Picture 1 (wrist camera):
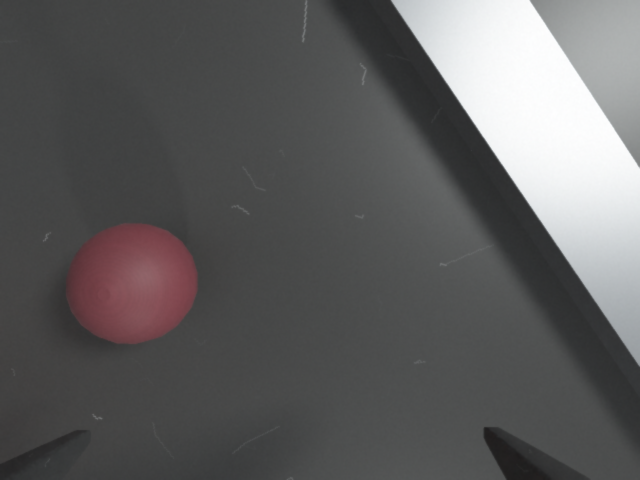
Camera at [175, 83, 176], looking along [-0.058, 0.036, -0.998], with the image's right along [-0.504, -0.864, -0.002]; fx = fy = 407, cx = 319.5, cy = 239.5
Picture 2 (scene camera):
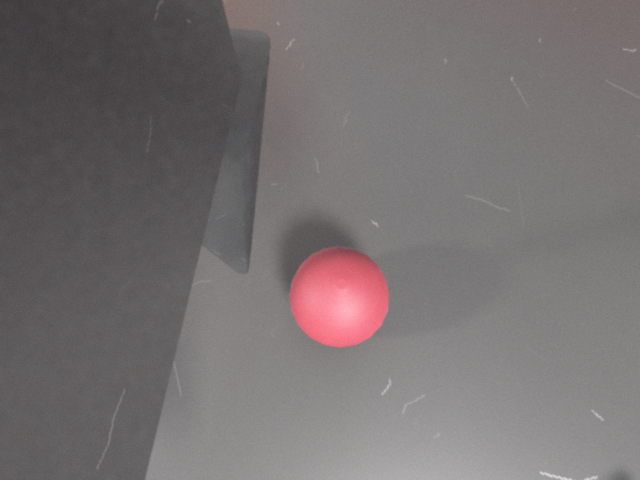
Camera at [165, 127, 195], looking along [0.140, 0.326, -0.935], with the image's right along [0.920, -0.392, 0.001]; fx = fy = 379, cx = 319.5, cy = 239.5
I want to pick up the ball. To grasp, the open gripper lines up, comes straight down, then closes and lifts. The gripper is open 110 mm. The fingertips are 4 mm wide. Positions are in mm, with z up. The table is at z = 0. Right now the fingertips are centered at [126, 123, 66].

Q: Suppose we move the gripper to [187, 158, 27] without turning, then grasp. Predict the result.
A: It's held firmly, and lifts cleanly.
